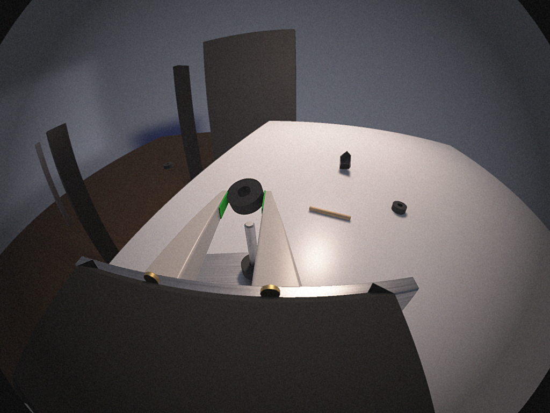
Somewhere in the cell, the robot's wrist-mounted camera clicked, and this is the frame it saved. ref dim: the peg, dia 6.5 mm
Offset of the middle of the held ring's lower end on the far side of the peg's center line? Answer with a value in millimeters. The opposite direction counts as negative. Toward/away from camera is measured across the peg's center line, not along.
5

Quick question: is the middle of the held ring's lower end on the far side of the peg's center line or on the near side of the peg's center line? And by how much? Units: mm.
5 mm to the far side

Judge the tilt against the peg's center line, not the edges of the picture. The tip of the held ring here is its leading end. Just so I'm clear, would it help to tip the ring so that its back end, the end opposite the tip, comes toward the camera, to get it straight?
No

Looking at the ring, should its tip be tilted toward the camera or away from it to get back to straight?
toward

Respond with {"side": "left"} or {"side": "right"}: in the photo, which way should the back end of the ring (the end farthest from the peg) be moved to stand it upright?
{"side": "right"}

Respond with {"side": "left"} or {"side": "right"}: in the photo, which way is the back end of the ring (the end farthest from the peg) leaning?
{"side": "left"}

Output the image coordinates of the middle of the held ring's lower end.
(247, 200)

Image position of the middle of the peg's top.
(249, 223)

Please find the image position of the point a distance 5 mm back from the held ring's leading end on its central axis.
(245, 195)

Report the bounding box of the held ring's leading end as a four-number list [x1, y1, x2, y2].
[231, 187, 265, 214]

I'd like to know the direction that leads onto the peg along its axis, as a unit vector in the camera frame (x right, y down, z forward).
[0.02, 0.83, 0.56]

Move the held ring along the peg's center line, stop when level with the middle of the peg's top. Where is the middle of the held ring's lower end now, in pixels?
(250, 218)

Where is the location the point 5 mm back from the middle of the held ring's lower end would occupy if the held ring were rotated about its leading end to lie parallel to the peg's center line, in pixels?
(247, 193)

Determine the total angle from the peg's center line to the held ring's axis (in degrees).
20
